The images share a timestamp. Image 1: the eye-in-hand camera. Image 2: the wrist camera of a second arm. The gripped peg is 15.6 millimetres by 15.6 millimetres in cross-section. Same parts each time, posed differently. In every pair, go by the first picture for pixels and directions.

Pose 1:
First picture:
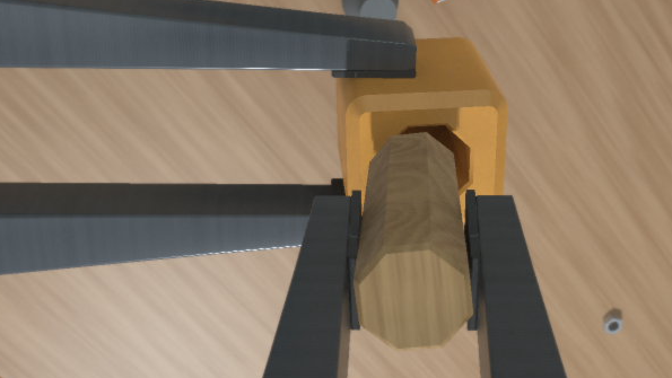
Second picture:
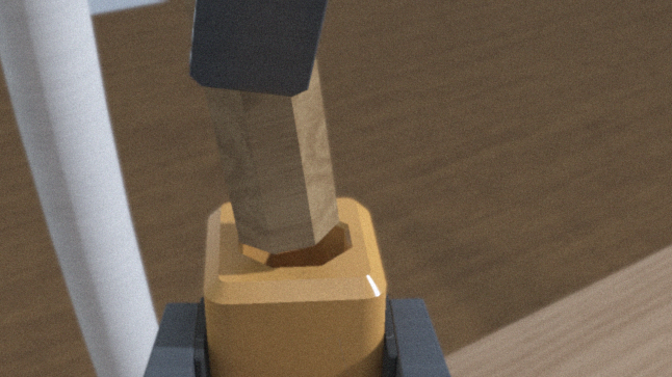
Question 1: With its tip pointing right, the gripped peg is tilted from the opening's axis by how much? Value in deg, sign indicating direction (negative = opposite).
5
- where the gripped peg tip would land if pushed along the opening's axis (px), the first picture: [410, 163]

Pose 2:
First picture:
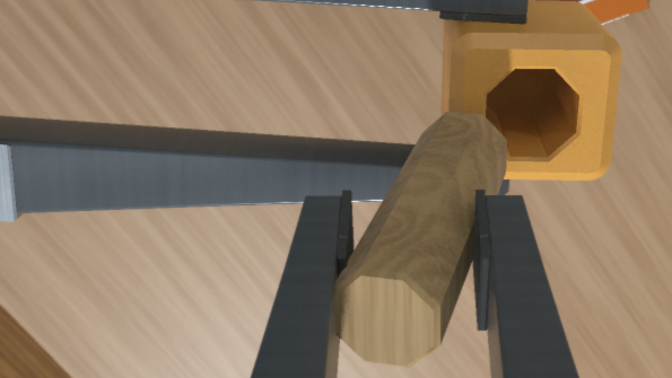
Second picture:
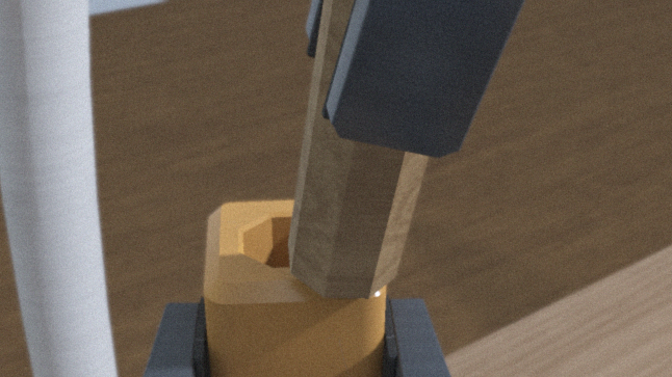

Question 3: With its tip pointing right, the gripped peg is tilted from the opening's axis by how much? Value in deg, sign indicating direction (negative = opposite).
16
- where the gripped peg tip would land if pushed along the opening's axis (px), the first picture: [464, 146]
